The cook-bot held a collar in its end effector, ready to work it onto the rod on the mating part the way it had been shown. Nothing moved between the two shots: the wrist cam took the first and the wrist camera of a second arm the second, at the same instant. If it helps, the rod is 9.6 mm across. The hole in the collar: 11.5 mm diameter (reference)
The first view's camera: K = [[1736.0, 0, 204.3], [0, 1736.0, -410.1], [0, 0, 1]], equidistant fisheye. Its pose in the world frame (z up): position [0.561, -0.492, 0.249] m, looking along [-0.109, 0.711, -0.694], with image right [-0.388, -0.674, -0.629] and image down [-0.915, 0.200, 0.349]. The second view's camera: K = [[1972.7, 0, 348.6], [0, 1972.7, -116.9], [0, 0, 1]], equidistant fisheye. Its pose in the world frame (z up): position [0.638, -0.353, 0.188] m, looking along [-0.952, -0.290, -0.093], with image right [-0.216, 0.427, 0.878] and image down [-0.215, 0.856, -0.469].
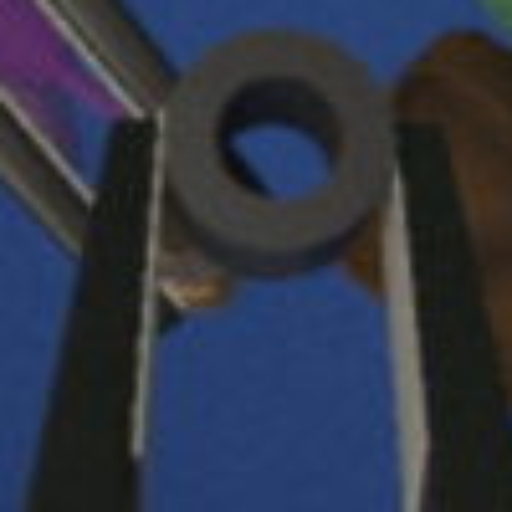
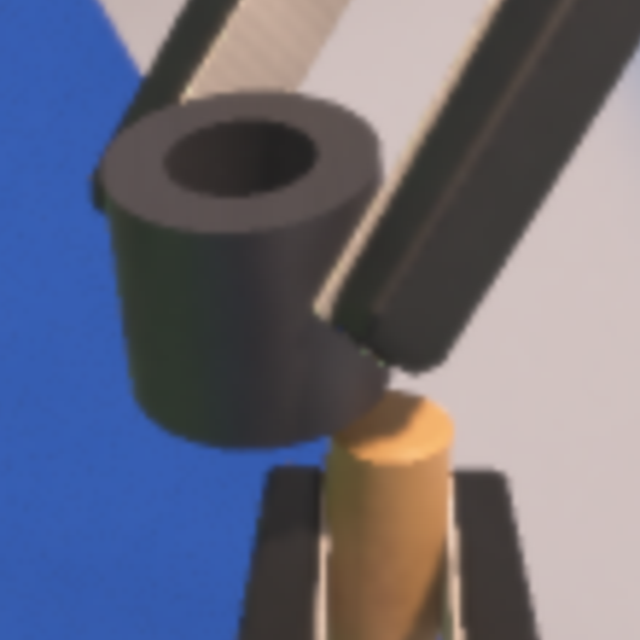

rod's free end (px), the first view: (167, 214)
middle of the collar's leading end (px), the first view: (272, 180)
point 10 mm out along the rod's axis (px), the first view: (162, 205)
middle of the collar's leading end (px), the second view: (262, 371)
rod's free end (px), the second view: (391, 419)
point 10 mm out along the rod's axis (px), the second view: (395, 310)
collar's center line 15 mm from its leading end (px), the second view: (246, 210)
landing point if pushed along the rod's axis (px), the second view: (262, 386)
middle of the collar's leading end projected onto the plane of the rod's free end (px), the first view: (272, 182)
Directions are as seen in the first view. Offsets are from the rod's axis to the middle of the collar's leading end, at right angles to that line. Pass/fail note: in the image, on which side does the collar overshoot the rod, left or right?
Right
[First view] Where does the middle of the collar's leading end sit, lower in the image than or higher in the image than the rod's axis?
higher
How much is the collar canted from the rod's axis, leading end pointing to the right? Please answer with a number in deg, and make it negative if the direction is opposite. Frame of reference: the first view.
-1
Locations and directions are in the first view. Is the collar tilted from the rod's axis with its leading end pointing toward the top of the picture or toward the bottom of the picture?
down
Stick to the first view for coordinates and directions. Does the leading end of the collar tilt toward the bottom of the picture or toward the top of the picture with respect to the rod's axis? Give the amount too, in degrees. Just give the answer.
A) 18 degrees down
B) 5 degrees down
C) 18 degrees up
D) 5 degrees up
B
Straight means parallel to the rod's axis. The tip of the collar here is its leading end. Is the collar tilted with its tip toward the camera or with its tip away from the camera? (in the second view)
It's tilted 3° with its tip away from the camera.
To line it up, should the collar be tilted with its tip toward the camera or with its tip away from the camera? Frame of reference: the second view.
Tilt it 3° with its tip toward the camera.
